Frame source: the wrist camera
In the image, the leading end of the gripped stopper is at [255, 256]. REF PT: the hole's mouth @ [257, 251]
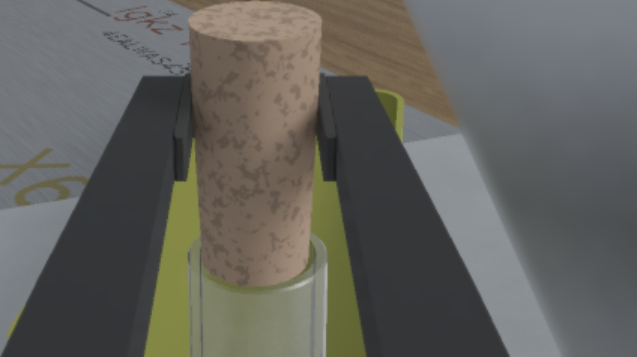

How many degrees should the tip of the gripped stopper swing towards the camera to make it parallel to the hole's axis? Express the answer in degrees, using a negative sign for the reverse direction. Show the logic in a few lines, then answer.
Tip at [255, 256]
30 mm back along its center line: [255, 83]
If it were straight, that would be at [255, 83]
The difference has a component of 0.0 px nearer to the camera
At about 2.37 px/mm, that's 0.0 / 2.37 = 0.0 mm
Its top leans asin(0.0 / 30) = 0° that way
Answer: 0

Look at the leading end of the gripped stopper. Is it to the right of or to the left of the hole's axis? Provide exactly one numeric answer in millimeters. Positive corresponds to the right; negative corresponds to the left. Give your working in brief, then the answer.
Tip at [255, 256], hole at [257, 251]
Gap along the axis ≈ 2.9 mm
Pushed straight in, it lands at [255, 271]
Its miss has a component of 2.5 px to the left
Scale that way ≈ 6.0 px/mm
Offset = 2.5 / 6.0 = 0.4 mm
Answer: -0.4

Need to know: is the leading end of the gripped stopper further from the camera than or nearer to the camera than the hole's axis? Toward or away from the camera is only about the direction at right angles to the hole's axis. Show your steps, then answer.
Tip at [255, 256], hole at [257, 251]
Gap along the axis ≈ 2.9 mm
Pushed straight in, it lands at [255, 271]
Its miss has a component of 20.1 px nearer to the camera
Scale that way ≈ 3.28 px/mm
Offset = 20.1 / 3.28 = 6.1 mm
Answer: Nearer
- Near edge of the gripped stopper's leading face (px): [255, 286]
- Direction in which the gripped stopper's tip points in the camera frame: [0.00, 0.97, 0.25]
